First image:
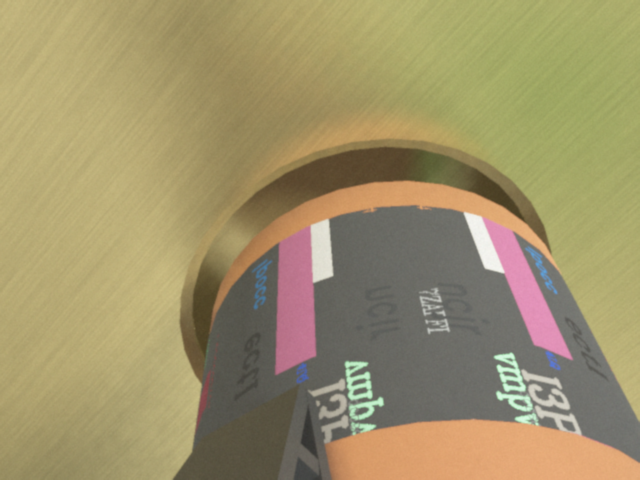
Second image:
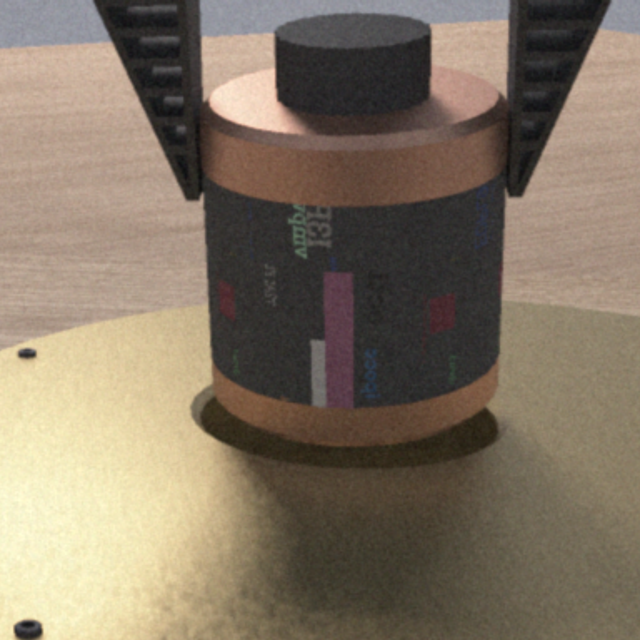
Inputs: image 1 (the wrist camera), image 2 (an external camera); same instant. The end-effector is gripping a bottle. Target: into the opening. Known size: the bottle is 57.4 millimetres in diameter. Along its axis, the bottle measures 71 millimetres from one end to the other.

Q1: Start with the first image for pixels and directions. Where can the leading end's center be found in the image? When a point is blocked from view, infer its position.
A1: (387, 328)
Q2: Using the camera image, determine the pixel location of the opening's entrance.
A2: (371, 313)
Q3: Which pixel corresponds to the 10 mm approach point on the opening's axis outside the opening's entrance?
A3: (384, 351)
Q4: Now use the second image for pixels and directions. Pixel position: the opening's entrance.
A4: (349, 410)
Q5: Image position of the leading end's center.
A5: (354, 386)
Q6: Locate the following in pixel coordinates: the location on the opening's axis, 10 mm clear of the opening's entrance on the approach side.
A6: (351, 363)
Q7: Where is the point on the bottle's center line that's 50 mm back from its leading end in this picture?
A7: (353, 143)
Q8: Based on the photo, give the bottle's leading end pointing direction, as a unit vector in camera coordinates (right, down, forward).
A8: [0.03, 0.89, 0.45]
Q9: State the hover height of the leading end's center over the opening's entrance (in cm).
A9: 0.46 cm
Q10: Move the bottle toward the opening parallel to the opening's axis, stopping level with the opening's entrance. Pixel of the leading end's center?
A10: (353, 408)
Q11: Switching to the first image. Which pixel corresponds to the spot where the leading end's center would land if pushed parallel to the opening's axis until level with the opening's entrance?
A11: (381, 311)
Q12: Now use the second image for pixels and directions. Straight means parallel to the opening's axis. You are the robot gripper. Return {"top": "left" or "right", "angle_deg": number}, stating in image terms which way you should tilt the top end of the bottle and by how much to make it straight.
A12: {"top": "right", "angle_deg": 3}
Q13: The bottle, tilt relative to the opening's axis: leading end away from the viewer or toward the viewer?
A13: away
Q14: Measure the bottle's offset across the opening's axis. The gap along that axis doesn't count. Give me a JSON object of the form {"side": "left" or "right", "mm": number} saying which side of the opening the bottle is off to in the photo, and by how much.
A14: {"side": "right", "mm": 0.9}
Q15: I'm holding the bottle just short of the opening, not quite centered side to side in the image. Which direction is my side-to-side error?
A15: Rightward.
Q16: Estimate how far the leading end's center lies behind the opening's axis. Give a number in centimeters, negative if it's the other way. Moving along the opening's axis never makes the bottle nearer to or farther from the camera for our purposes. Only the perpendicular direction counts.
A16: +0.15
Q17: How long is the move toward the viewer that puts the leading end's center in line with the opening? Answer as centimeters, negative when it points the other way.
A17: +0.15
